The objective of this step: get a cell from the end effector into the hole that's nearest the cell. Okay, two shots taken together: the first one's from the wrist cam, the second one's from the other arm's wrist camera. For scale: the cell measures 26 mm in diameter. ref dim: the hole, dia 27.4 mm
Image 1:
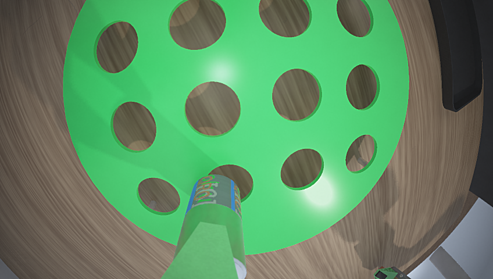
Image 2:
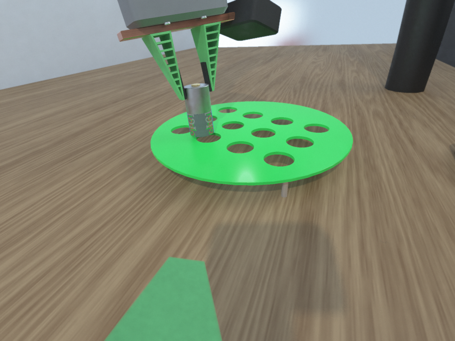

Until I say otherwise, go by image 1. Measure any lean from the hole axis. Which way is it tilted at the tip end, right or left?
right
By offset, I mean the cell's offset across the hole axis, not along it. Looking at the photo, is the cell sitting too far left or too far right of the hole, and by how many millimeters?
Too far left, 7 mm
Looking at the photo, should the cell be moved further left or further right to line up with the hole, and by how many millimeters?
Further right, 7 mm
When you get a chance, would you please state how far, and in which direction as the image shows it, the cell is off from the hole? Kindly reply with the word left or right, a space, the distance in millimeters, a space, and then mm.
left 7 mm
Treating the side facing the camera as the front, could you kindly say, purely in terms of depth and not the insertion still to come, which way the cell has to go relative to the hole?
Toward the front
